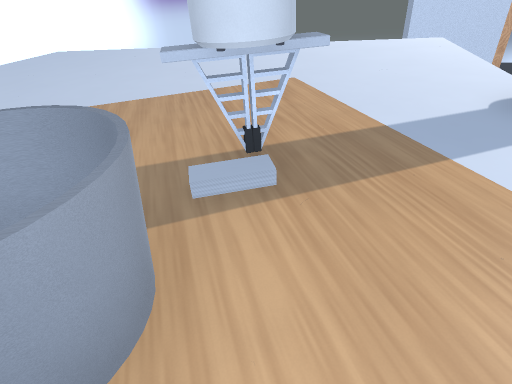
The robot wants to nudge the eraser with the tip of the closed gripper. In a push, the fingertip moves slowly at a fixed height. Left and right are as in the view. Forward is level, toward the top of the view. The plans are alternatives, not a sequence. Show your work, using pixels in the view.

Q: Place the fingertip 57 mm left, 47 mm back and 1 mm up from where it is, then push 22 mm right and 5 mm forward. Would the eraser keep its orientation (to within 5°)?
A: Center of mass: (232, 175)
Path: (159, 186) to (196, 180)
The line of the push goes through the center of mass.
That leaves almost no lever to turn it.
Answer: Yes.

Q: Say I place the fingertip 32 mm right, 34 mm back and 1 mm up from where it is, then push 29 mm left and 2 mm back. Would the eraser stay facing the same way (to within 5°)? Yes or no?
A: Center of mass: (232, 175)
Path: (303, 169) to (258, 173)
The line of the push goes through the center of mass.
That leaves almost no lever to turn it.
Answer: Yes

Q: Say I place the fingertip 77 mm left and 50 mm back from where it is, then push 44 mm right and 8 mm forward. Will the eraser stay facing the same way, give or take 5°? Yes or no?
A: Center of mass: (232, 175)
Path: (127, 191) to (201, 180)
The line of the push goes through the center of mass.
That leaves almost no lever to turn it.
Answer: Yes

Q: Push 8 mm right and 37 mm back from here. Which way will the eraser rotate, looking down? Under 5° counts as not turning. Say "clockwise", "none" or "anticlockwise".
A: Center of mass: (232, 175)
Path: (253, 150) to (264, 174)
Looking along the push, its line passes 21 mm left of the center of mass.
Pushing on the left turns it clockwise.
Answer: clockwise

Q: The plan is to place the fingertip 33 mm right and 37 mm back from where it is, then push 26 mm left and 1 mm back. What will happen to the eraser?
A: Center of mass: (232, 175)
Path: (304, 170) to (263, 174)
The line of the push goes through the center of mass.
That leaves almost no lever to turn it.
Answer: It slides along with almost no turn.
